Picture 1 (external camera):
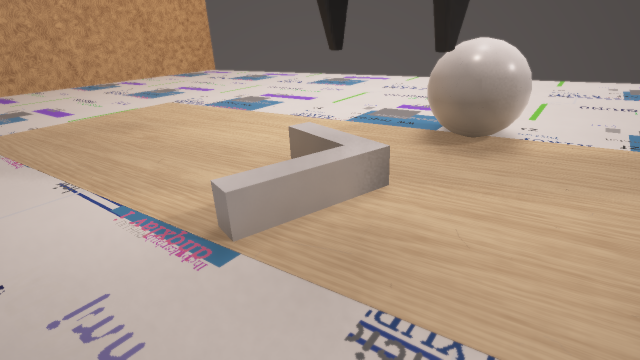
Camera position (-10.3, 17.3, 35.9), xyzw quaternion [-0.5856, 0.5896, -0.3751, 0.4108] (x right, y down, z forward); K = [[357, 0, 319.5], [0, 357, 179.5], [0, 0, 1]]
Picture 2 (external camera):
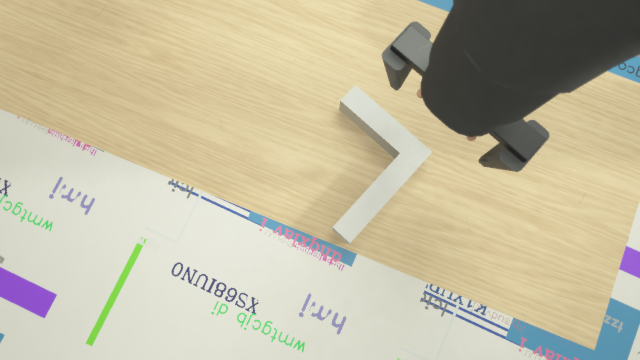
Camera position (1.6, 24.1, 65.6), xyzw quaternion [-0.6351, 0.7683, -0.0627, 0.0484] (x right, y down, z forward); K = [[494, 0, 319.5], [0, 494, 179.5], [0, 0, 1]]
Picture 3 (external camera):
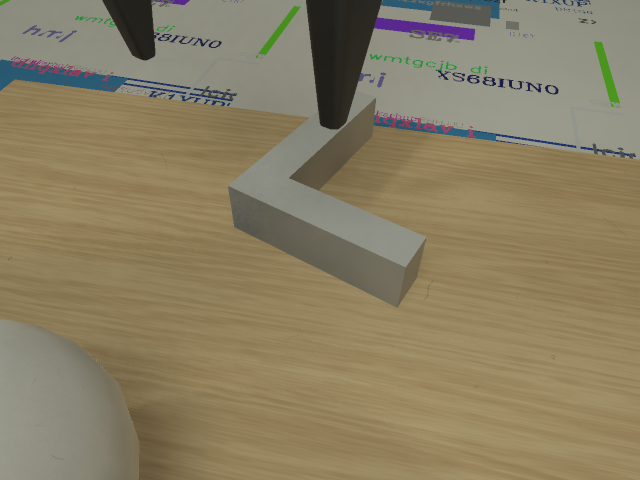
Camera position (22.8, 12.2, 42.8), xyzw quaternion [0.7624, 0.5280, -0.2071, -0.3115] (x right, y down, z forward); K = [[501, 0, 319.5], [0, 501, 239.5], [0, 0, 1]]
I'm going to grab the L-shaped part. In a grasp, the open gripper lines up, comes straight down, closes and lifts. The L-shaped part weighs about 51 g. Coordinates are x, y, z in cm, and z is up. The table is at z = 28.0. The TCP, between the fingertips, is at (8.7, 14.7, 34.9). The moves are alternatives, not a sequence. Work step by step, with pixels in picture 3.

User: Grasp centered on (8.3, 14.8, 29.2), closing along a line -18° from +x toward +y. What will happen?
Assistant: Open fingertips: (250, 160) and (242, 279)
Their height above the table: 1.2 cm
Way in: clear.
The fingers overlap it by 1.0 cm from their tips.
They meet a corner or a slope.
That's too steep for friction to hold.
Answer: It slips out of the fingers as they lift.

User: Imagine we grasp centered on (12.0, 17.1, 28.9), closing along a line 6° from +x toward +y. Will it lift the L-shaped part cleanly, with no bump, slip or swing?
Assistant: Open fingertips: (296, 213) and (384, 343)
Their height above the table: 0.9 cm
Way in: a finger hits the L-shaped part at (287, 180).
Answer: No.

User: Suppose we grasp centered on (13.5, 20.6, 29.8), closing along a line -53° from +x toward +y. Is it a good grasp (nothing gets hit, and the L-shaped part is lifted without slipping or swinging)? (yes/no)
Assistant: Open fingertips: (403, 327) and (477, 203)
Their height above the table: 1.8 cm
Way in: clear.
Between the pads: nothing. They close 0.5 cm to the side of it.
Answer: no
